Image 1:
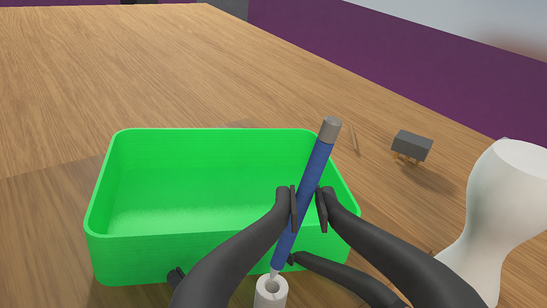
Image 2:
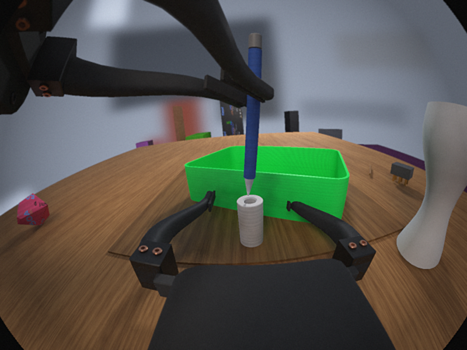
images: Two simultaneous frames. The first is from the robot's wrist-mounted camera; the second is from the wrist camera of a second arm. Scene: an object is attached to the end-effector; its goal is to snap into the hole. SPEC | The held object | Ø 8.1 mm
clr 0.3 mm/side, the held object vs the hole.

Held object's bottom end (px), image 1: (270, 281)
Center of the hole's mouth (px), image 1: (272, 285)
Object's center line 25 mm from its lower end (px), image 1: (281, 251)
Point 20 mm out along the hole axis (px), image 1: (276, 262)
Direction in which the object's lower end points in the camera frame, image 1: [-0.25, 0.82, 0.52]
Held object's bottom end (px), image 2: (248, 195)
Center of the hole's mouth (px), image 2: (249, 200)
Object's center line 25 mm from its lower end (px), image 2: (250, 162)
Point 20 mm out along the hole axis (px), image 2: (248, 173)
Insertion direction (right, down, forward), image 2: [0.09, 0.94, 0.32]
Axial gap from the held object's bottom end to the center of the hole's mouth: 3 mm
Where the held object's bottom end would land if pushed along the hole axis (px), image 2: (248, 199)
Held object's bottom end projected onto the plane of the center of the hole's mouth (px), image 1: (269, 285)

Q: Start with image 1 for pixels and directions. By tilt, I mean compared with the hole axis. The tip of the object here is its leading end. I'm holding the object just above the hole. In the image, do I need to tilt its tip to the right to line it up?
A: Yes

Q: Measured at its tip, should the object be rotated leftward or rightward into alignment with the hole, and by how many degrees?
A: Rightward, 8°
